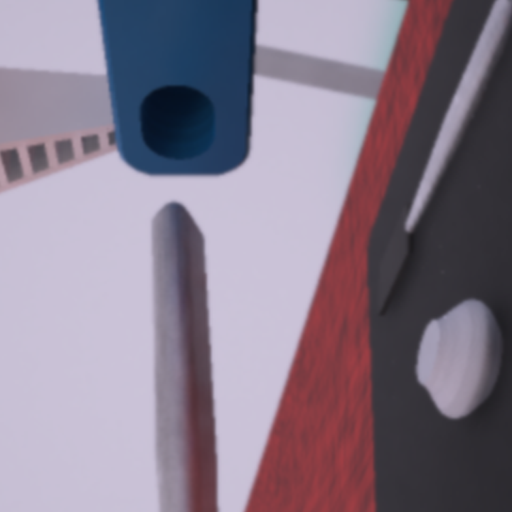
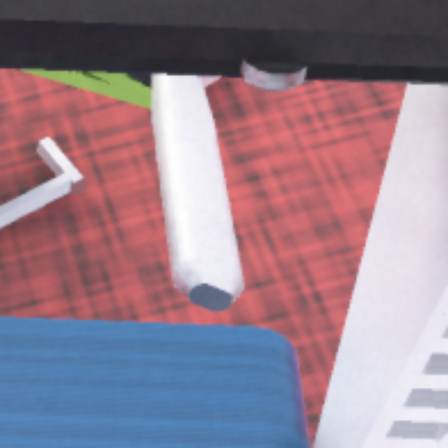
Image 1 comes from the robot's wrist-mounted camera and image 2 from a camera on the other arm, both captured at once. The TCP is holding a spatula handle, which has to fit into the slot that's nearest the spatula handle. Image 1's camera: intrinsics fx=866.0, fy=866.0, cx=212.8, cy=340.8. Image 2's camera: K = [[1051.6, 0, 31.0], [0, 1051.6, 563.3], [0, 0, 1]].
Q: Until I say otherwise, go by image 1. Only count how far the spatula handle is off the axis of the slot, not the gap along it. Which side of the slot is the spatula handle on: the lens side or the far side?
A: the far side
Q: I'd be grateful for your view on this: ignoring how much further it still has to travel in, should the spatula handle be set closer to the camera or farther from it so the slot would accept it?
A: closer
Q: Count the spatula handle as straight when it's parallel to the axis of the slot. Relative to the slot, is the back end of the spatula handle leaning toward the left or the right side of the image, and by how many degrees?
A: Toward the right side, 3 degrees
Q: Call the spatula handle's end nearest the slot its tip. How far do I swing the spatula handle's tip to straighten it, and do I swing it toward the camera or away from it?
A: 2°, toward the camera
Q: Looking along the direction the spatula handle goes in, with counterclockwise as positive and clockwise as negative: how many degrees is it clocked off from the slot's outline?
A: 24°
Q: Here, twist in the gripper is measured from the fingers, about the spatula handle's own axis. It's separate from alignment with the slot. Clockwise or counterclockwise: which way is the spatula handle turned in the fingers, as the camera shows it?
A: counterclockwise
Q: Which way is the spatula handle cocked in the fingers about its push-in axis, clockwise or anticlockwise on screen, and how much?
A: anticlockwise, 24°
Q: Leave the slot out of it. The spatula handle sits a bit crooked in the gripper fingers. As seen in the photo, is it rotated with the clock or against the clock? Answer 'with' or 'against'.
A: against
